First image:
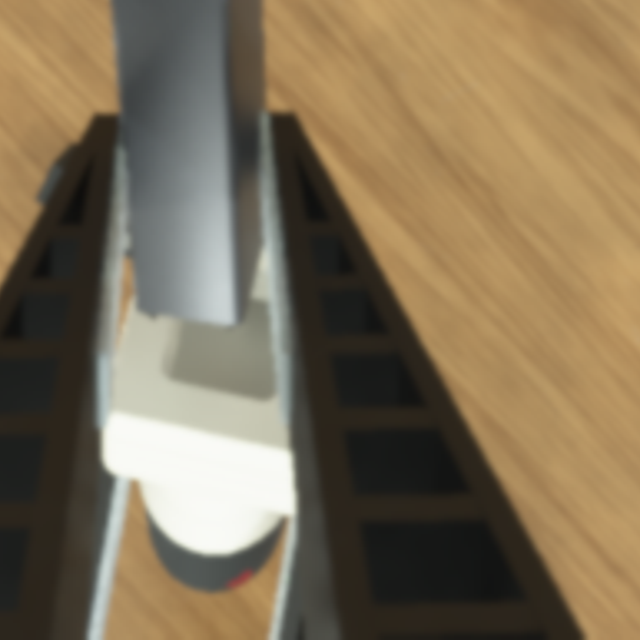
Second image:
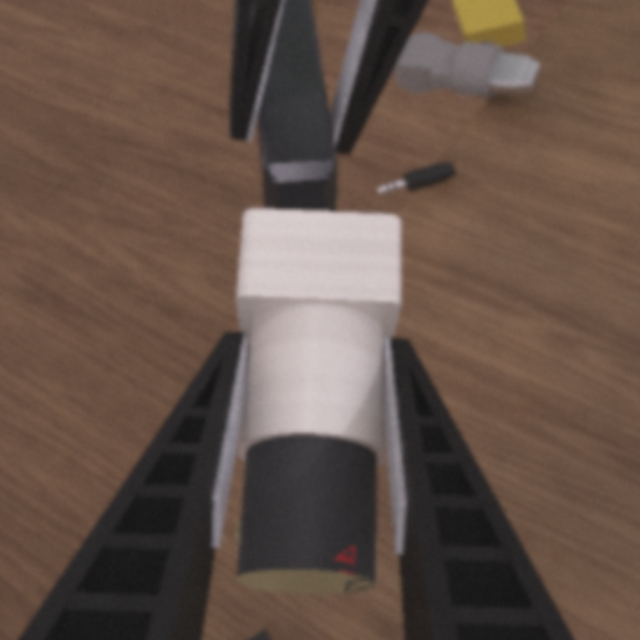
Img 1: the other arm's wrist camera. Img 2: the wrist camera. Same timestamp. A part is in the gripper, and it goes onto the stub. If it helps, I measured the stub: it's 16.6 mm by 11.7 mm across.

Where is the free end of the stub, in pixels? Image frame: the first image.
(206, 276)
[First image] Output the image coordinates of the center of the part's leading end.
(233, 314)
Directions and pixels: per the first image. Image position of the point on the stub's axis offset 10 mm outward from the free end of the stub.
(210, 346)
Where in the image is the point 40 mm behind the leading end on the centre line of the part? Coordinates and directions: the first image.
(219, 475)
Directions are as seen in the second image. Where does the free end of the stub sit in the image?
(302, 207)
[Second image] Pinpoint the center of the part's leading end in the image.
(320, 250)
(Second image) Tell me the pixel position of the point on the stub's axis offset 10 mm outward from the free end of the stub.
(307, 256)
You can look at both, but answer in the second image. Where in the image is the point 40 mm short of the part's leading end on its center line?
(308, 519)
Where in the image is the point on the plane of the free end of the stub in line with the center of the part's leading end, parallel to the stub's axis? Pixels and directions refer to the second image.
(316, 215)
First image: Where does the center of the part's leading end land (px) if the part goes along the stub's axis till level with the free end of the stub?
(231, 264)
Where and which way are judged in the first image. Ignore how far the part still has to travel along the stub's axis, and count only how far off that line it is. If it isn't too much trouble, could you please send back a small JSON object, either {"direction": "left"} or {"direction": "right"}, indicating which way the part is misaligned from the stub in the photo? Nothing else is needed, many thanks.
{"direction": "right"}
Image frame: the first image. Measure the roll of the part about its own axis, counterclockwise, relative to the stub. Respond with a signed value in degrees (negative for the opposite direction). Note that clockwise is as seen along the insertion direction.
0.0
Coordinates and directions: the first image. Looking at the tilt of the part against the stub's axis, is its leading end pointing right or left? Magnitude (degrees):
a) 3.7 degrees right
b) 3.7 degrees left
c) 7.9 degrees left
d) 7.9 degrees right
a
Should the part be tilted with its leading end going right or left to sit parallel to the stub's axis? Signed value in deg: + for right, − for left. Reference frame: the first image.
-3.7
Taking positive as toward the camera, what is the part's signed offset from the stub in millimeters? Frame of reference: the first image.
-1.6 mm
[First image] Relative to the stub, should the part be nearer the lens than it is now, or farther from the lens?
Nearer
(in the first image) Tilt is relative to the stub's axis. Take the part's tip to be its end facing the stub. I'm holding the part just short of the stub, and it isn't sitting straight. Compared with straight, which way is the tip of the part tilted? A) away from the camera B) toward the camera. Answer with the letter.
B
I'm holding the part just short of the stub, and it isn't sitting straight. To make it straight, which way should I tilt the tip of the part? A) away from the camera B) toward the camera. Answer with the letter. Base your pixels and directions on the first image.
A
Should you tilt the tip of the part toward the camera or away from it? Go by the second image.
away
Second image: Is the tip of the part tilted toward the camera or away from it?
toward
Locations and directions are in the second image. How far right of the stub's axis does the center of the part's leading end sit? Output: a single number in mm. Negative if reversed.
2.1
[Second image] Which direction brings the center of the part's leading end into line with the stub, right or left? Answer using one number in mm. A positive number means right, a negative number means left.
-2.1
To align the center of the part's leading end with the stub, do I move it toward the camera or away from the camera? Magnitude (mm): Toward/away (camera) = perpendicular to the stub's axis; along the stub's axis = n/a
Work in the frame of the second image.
Toward, 2.4 mm
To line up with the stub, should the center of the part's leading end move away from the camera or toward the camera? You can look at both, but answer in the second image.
Toward
